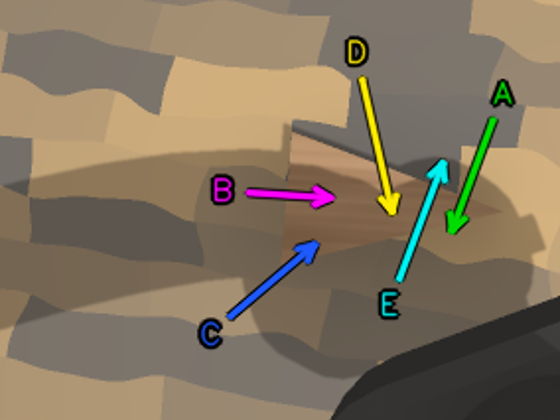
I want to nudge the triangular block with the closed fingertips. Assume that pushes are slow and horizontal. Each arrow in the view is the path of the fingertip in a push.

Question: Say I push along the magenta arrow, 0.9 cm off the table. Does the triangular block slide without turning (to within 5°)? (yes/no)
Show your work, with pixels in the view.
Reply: The push goes from [248, 192] to [330, 197].
In the view, it goes mostly right.
The center of mass is at [363, 202].
The push's line passes through the center of mass.
Pushing right, through the center of mass, slides it with almost no turn.
Answer: yes
